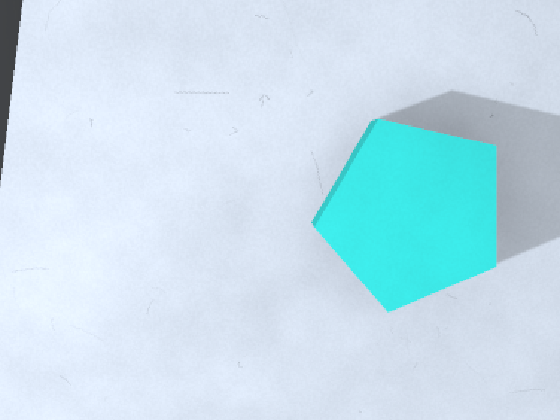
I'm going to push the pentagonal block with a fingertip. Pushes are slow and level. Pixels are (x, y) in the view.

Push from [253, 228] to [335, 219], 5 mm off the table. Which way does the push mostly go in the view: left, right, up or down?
right

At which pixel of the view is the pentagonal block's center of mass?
[409, 214]

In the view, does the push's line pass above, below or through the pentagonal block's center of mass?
Through it

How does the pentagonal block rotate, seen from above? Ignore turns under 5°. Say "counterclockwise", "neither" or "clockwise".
neither
